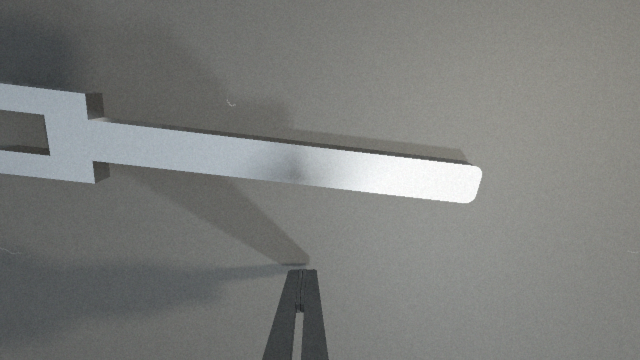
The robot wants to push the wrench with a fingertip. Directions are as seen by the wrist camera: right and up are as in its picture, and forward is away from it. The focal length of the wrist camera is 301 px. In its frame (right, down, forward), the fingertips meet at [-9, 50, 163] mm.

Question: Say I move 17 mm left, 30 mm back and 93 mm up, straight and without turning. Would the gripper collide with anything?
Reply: Yes.

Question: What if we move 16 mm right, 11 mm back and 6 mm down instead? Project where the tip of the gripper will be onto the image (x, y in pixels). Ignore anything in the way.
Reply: [333, 291]
